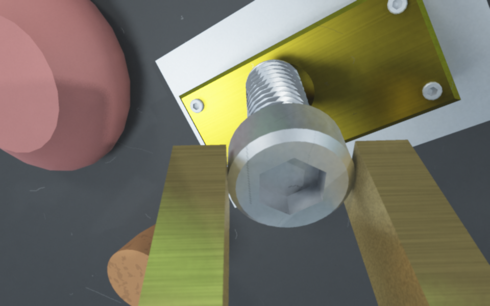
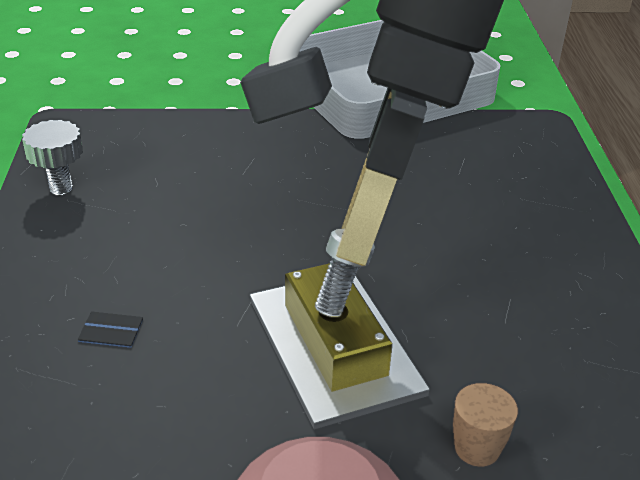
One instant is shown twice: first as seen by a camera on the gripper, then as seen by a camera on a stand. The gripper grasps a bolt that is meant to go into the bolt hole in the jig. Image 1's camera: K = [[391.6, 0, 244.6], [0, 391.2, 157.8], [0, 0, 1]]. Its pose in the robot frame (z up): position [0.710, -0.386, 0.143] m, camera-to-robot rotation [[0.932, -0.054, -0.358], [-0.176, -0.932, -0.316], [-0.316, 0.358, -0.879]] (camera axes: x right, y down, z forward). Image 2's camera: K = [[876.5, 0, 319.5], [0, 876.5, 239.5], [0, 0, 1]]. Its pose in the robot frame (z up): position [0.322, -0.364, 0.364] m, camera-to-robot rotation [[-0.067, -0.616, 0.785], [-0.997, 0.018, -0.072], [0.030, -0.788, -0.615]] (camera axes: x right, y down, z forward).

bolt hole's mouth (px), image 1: (285, 92)
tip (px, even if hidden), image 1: (272, 84)
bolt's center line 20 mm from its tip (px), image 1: (279, 120)
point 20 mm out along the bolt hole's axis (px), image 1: (267, 109)
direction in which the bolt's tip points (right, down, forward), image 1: [-0.02, -0.59, 0.81]
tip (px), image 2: (327, 310)
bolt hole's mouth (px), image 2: (333, 311)
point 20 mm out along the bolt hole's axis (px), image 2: (334, 284)
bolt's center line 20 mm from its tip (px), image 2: (339, 278)
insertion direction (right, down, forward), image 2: [-0.03, 0.79, 0.62]
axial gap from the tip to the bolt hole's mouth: 3 mm
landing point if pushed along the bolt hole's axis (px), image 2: (327, 314)
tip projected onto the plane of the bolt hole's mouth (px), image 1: (275, 82)
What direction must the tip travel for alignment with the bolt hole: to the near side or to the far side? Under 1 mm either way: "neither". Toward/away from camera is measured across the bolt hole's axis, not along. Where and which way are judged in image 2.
far side
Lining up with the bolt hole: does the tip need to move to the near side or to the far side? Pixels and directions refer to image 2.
far side
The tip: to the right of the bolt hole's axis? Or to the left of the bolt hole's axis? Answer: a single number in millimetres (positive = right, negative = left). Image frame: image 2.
-3
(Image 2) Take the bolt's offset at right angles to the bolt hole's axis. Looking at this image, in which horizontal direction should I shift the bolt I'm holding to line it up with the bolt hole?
To the right.
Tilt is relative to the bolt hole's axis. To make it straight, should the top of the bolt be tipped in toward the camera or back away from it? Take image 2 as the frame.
It should be tipped 18.9 degrees in toward the camera.
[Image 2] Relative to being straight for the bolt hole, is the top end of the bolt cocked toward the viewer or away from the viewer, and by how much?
Away from the viewer, 18.9°
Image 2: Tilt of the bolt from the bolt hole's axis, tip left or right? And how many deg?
left, 15.5 degrees
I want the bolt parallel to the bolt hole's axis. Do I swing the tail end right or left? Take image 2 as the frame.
left
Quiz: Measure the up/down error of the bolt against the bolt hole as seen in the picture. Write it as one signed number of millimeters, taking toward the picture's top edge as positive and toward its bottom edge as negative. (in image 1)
+3 mm
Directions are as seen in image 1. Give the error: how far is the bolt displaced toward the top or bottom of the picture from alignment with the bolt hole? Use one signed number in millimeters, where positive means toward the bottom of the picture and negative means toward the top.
-3 mm
